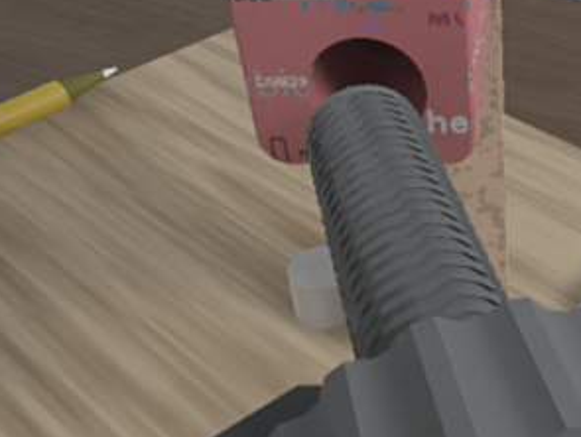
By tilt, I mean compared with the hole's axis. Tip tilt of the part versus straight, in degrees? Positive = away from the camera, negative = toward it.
+12°
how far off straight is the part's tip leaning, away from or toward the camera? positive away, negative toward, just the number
+12°
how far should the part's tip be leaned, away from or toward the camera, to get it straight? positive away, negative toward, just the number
-12°
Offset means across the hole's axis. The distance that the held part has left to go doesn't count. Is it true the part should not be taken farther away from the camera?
Yes
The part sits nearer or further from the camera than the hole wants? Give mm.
Further, 3.9 mm.
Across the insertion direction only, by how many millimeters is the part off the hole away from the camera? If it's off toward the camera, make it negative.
+3.9 mm
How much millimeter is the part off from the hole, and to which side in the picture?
1.6 mm to the right
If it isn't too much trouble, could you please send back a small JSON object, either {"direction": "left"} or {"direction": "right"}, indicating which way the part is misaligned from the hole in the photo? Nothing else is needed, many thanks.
{"direction": "right"}
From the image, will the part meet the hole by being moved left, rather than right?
Yes
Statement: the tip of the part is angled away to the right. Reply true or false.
false
